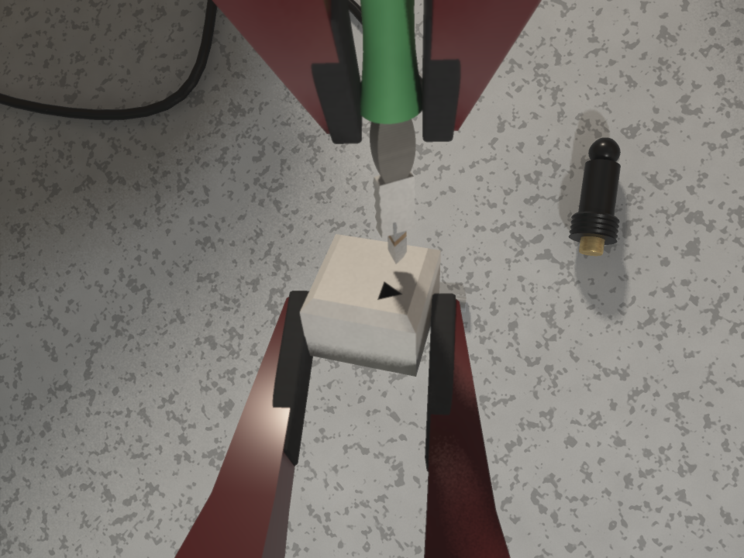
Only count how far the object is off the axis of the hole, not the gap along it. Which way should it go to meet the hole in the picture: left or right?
Left
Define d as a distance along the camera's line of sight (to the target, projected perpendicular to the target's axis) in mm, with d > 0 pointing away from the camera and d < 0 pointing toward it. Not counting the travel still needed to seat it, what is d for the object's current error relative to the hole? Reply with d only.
6
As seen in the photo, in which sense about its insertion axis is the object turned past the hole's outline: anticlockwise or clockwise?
anticlockwise
